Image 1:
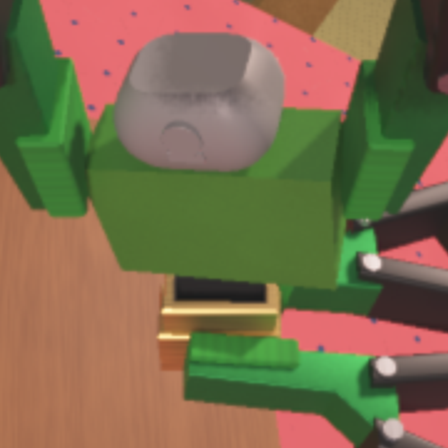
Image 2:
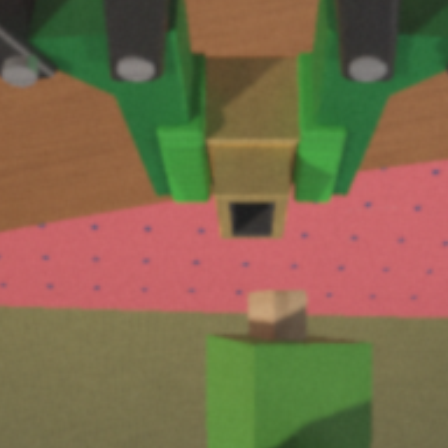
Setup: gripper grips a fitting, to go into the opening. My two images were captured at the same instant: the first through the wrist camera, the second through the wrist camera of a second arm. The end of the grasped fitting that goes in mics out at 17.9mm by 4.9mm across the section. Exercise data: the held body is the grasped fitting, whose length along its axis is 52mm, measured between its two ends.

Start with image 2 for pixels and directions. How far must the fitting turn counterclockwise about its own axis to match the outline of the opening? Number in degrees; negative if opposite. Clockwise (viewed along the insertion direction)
+12

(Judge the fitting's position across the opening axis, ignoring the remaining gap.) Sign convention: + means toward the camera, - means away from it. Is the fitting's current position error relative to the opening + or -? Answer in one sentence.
The error is +.

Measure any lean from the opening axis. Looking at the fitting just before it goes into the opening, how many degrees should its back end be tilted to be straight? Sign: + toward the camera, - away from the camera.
+9°

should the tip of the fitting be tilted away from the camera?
yes

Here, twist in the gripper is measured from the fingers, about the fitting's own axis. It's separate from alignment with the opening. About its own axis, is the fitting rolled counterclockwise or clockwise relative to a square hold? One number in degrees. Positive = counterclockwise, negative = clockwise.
-12

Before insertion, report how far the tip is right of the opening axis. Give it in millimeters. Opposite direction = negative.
+3.7

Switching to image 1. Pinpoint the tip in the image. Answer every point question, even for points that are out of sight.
(238, 267)

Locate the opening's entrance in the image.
(220, 288)

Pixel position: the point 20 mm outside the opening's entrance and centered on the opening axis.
(221, 229)

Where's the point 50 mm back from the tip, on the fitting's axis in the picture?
(193, 71)

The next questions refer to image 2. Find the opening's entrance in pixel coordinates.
(251, 220)

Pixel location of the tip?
(275, 291)

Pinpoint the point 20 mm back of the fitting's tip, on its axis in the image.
(275, 417)

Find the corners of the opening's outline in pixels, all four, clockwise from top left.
(231, 202), (272, 202), (269, 236), (234, 236)

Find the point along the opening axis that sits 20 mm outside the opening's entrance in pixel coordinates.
(251, 340)

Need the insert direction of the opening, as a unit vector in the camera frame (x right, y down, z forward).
[0.00, -0.98, 0.19]

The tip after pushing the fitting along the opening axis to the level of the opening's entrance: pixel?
(274, 214)

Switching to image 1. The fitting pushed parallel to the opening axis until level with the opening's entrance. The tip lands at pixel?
(236, 303)

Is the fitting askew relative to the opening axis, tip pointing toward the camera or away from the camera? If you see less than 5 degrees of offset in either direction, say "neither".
neither

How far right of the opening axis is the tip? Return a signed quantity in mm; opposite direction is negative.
+3.7

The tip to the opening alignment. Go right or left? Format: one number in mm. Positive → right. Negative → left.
-3.7
